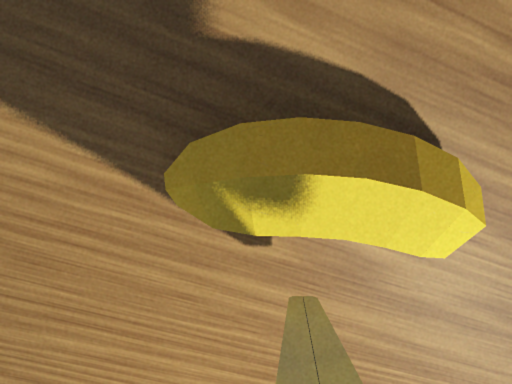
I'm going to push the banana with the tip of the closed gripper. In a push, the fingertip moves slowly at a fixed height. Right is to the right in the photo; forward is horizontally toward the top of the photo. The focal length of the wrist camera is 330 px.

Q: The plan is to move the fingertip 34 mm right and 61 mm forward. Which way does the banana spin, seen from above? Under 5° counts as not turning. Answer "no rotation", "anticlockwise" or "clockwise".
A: anticlockwise

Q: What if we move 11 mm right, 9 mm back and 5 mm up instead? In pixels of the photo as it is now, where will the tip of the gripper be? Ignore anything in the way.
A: (337, 334)

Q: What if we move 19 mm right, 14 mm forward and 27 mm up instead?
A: (404, 349)

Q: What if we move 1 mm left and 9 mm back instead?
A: (296, 320)

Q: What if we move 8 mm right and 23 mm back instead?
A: (321, 347)

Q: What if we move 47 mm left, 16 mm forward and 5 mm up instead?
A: (140, 275)
